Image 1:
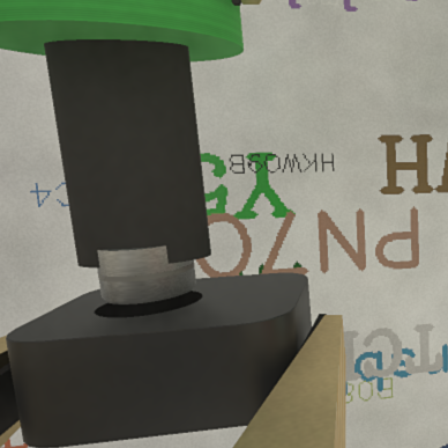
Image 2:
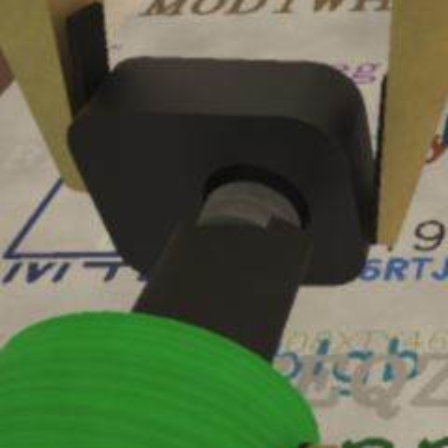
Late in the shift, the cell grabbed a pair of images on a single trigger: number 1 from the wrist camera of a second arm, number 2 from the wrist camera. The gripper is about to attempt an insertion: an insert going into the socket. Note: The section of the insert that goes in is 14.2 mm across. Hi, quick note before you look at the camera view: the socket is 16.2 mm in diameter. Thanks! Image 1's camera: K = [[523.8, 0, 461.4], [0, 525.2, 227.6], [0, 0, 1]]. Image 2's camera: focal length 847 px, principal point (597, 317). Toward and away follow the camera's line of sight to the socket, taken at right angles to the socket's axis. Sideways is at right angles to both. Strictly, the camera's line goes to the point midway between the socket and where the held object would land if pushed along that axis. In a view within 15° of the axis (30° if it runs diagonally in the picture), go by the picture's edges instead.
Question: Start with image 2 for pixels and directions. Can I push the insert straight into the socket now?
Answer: Yes. It's lined up and straight, so push it straight in.
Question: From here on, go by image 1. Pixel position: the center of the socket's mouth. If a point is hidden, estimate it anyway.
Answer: (150, 302)
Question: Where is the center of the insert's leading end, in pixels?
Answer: (151, 292)
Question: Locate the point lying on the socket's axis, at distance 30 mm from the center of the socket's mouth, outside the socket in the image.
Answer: (128, 125)
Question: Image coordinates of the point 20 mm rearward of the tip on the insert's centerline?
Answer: (135, 176)
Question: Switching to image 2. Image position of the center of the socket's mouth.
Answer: (256, 207)
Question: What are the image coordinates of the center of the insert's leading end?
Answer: (255, 217)
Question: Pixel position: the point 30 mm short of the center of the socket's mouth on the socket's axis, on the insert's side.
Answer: (196, 346)
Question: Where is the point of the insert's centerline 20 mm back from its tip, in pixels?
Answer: (215, 304)
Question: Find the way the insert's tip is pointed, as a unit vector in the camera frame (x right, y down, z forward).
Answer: [-0.02, -0.70, 0.72]
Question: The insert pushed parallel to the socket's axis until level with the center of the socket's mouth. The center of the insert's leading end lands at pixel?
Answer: (258, 210)
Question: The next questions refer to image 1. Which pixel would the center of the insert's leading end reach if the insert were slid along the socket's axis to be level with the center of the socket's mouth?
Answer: (152, 301)
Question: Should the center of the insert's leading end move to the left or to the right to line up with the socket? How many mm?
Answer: 0 mm
